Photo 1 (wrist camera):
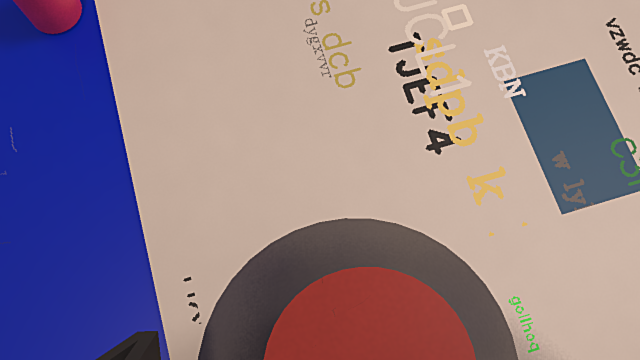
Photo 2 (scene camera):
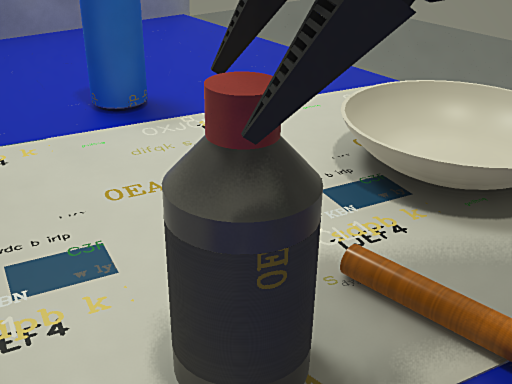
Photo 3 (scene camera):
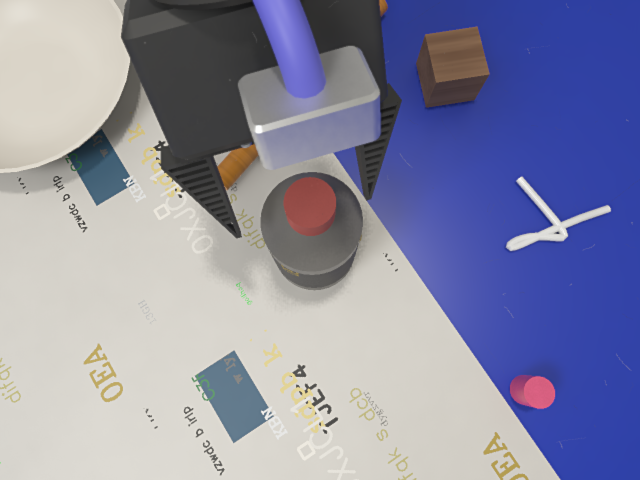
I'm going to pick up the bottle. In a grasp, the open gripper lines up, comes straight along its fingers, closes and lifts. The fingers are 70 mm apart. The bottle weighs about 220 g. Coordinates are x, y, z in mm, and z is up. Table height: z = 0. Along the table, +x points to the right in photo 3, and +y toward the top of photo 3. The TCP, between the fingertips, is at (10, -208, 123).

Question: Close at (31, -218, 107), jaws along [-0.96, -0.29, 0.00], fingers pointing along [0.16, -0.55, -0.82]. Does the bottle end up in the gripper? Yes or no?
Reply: Yes
